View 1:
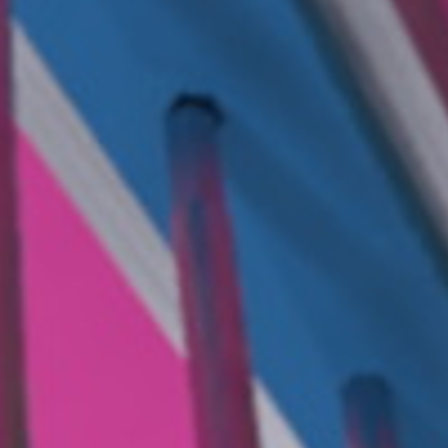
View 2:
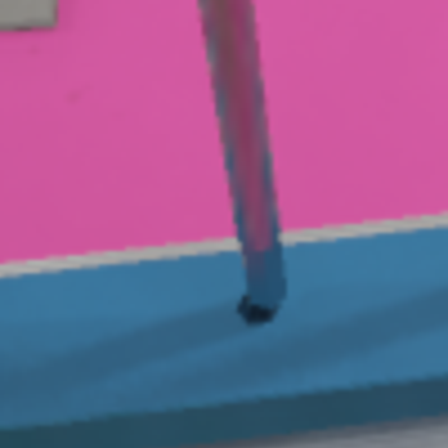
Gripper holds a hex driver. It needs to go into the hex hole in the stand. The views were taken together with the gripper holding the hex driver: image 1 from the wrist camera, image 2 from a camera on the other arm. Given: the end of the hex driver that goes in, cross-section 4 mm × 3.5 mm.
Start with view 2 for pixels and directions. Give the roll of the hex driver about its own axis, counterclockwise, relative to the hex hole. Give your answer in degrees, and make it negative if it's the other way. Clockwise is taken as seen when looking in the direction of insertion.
-23
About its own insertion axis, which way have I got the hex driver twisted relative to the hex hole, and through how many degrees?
Clockwise, through 23 degrees.
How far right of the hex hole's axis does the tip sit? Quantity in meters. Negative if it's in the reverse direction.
0.0011
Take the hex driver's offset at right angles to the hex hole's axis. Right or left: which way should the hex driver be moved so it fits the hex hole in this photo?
left
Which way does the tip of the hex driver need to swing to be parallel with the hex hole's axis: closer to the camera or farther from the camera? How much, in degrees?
Closer, 1°
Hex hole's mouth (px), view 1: (195, 117)
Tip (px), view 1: (190, 128)
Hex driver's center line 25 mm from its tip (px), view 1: (221, 383)
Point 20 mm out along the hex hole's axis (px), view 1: (216, 315)
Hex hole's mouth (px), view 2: (258, 307)
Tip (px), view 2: (267, 292)
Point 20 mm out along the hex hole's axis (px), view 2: (238, 179)
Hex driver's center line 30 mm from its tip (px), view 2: (237, 83)
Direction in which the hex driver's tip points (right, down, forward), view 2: [0.00, 0.44, 0.90]
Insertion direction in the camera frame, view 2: [0.00, 0.45, 0.89]
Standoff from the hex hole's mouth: 0.0025 m
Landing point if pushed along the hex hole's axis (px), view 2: (269, 306)
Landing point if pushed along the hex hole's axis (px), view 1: (187, 105)
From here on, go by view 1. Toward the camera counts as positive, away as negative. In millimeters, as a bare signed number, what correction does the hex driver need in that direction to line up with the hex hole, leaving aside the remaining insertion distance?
-1.0
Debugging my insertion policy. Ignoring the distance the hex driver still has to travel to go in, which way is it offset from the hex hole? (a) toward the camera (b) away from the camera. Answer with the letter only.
a
